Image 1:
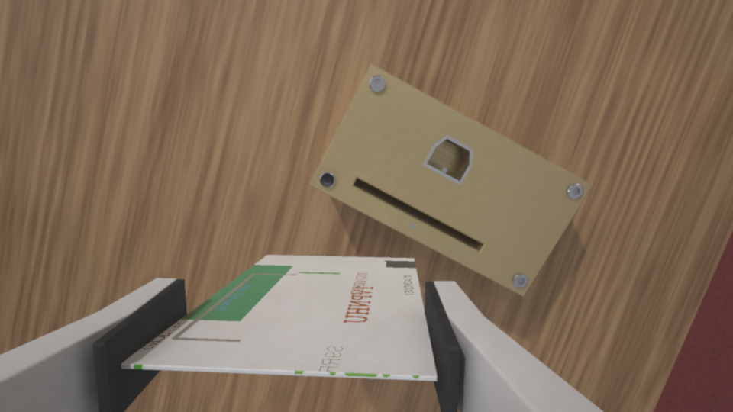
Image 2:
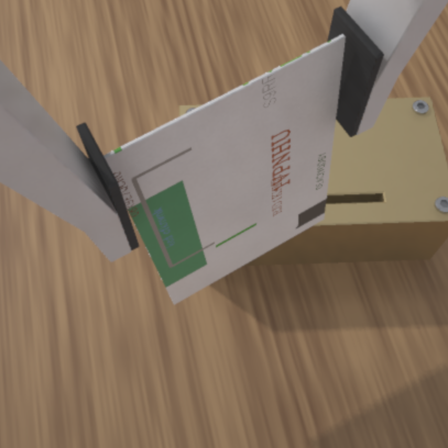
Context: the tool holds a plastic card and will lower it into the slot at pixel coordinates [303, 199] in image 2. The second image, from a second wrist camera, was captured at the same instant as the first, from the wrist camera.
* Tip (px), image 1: (340, 257)
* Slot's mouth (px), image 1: (419, 215)
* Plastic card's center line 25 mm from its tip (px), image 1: (329, 275)
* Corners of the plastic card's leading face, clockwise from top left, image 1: (271, 254), (410, 258), (410, 260), (271, 257)
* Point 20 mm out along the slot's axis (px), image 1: (425, 226)
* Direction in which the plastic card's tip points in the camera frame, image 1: [0.06, -0.09, 0.99]
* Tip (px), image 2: (250, 259)
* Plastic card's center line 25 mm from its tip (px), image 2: (245, 226)
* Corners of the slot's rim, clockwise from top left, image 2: (222, 198), (383, 192), (384, 201), (222, 206)
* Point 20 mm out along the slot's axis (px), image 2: (309, 173)
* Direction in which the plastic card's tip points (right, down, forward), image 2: [0.09, 0.53, 0.84]
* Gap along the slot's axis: 13 mm
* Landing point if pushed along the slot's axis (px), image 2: (249, 273)
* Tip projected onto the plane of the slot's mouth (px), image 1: (342, 248)

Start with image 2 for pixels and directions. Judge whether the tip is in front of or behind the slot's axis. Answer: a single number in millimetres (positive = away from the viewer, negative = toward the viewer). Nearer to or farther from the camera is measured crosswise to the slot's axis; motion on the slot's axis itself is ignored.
-30

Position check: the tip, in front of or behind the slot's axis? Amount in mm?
30 mm in front

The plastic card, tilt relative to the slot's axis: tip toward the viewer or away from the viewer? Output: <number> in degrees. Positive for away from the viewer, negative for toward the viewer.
-0.9

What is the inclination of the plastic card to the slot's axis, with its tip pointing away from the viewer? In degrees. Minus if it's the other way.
-0.9

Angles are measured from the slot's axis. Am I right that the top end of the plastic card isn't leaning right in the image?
Yes

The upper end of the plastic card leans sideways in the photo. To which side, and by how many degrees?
Left, 4.9°

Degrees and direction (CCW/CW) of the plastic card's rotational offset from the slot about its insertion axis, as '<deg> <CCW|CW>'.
27.4 CCW

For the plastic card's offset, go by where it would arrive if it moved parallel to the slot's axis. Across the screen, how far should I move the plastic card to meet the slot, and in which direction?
13 mm to the right

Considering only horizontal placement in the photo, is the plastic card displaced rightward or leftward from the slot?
It's displaced leftward.
